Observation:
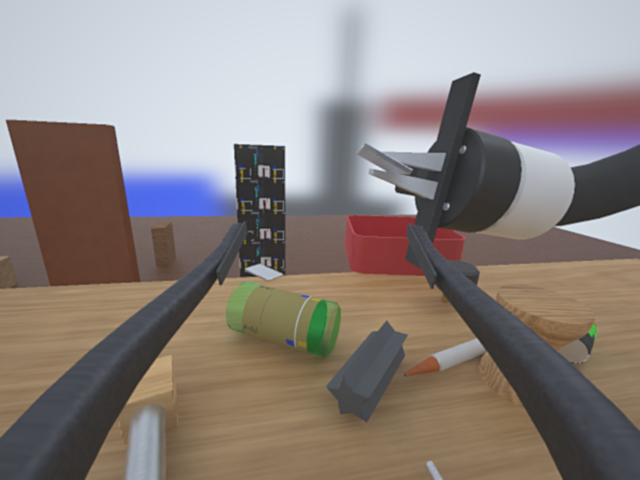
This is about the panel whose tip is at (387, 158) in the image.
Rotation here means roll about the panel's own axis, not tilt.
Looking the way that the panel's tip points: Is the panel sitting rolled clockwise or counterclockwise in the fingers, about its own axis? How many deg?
counterclockwise, 18 deg
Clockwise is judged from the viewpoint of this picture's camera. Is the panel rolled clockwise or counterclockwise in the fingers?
clockwise
